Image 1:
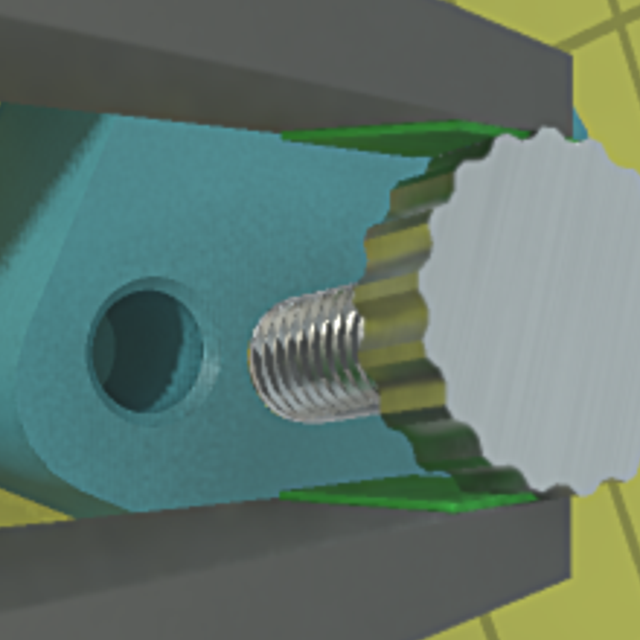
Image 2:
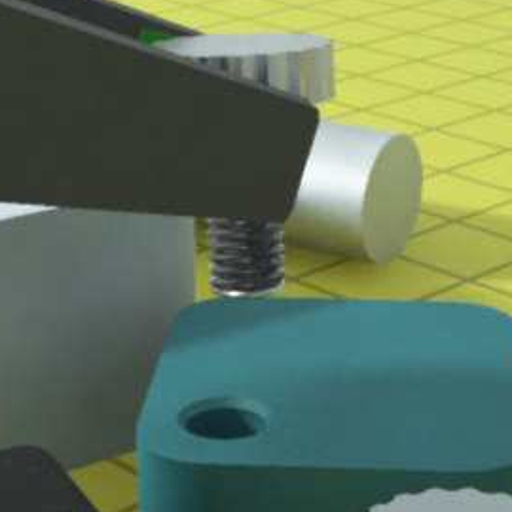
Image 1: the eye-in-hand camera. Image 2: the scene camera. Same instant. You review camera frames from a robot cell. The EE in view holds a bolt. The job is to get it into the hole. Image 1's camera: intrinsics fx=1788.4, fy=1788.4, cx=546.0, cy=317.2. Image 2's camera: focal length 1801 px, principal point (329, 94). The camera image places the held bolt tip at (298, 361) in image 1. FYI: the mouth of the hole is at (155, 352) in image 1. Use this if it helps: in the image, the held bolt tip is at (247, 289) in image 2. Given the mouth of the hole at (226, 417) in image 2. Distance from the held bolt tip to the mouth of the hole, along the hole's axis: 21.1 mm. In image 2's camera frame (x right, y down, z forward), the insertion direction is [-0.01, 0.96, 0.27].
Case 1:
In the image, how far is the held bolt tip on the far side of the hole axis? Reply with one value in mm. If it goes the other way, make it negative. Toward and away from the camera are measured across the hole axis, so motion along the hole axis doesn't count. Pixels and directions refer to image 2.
0.5

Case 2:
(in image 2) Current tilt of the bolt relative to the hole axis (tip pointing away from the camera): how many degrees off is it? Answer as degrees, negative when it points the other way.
-7

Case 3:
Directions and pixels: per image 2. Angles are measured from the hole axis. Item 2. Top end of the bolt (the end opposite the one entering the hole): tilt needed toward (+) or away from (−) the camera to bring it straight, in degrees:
7°

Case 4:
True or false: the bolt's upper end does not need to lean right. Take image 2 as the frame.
false

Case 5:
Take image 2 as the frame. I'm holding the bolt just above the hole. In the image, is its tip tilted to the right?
Yes
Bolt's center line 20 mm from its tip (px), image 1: (428, 336)
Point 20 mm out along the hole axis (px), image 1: (261, 355)
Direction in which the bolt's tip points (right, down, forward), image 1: [-0.65, 0.12, 0.75]
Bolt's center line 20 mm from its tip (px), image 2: (242, 160)
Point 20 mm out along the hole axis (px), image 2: (225, 297)
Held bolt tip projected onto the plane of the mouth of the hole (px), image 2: (248, 415)
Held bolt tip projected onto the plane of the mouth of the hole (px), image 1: (185, 357)
